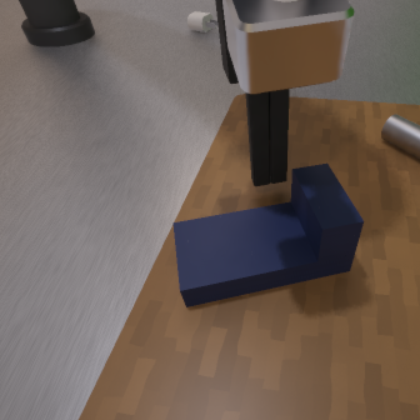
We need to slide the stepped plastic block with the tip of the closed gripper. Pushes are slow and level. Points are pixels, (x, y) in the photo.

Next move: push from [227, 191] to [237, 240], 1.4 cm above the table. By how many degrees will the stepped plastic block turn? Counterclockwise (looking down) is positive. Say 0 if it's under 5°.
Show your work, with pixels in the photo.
In the photo, it goes mostly down.
The center of mass is at [276, 237].
The push's line passes left of the center of mass.
Pushing down, left of the center of mass, turns it counterclockwise.
Answer: 24
